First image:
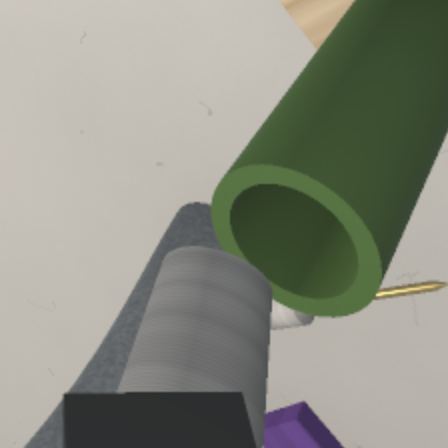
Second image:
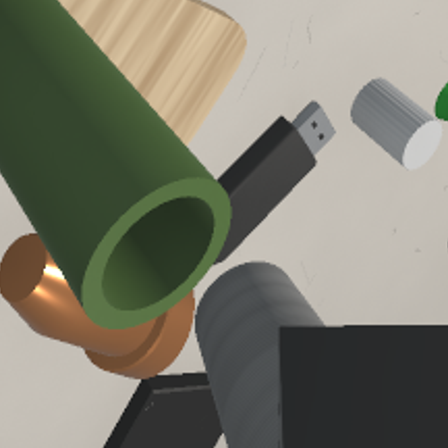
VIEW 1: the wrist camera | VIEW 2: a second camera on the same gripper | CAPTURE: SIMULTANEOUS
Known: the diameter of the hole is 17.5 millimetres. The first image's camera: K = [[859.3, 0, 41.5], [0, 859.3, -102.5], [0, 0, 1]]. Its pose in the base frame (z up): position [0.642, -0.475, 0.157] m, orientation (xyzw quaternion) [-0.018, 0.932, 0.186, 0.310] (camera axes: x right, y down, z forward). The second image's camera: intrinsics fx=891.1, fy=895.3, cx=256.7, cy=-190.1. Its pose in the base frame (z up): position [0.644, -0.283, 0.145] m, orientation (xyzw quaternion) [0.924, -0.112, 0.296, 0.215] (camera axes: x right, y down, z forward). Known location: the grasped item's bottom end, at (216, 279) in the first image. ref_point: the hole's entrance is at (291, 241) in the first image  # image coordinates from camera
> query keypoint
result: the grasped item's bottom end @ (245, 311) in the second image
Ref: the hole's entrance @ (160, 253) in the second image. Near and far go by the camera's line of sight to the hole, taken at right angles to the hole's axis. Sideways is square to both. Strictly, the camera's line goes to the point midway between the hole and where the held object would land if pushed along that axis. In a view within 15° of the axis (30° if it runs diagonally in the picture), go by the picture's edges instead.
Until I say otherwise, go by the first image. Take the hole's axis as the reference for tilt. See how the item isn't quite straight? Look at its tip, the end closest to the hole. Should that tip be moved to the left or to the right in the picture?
Right
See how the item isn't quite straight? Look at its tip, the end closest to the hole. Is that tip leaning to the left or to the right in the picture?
Left
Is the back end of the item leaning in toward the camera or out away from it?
away
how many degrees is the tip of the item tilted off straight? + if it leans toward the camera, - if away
+9°
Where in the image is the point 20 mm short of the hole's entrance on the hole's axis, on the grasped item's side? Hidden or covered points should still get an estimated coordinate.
(226, 351)
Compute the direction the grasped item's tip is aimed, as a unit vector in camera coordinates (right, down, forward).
[0.33, -0.59, 0.73]
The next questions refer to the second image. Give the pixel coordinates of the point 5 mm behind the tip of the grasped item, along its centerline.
(259, 338)
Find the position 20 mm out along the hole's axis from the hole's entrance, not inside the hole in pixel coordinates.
(248, 372)
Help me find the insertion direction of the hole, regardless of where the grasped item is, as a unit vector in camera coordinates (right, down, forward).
[-0.59, -0.33, 0.73]
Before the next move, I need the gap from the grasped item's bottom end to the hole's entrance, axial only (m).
0.0126
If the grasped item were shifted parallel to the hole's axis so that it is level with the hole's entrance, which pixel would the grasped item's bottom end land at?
(191, 242)
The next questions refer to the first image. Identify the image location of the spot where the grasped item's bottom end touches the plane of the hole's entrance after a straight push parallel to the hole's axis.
(257, 217)
